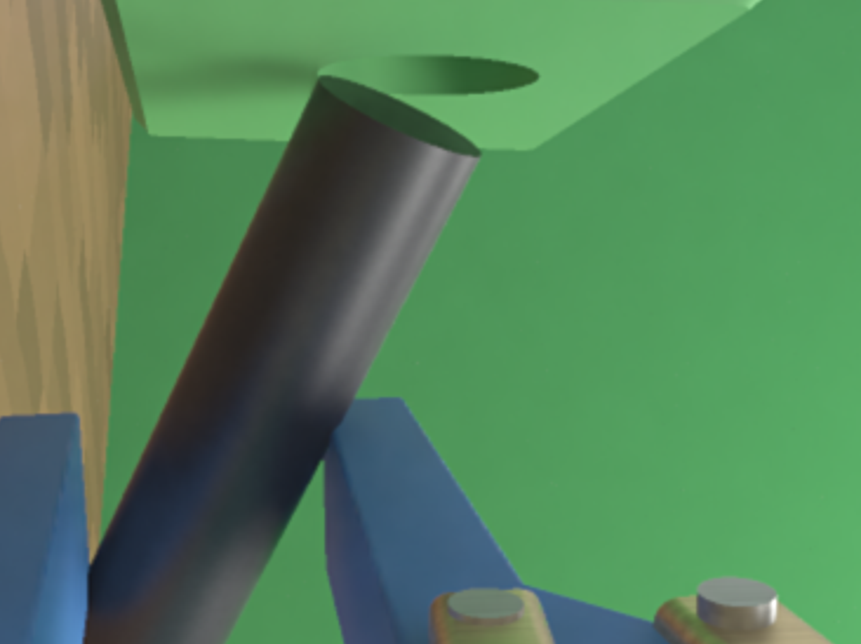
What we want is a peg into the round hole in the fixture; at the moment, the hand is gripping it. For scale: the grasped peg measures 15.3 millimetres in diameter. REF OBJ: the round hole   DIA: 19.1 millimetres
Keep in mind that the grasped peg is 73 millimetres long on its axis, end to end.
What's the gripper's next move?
Tilt the peg's back end 24° right and 19° closer to the camera, pivoting on its leading end. Move the peg 2.1 mm right and 3.6 mm farther from the camera. Then push it straight in.
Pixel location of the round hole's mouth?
(427, 76)
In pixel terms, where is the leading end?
(400, 115)
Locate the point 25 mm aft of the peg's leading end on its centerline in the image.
(276, 364)
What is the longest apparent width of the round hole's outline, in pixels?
222
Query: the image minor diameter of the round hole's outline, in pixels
41
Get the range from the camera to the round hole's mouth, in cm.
14.2 cm
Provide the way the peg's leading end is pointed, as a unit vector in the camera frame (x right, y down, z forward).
[0.39, -0.84, -0.38]
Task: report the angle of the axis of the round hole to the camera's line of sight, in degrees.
80
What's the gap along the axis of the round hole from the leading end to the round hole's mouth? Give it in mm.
4.0 mm
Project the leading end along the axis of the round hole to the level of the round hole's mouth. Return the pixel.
(402, 68)
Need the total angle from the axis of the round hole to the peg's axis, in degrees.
30
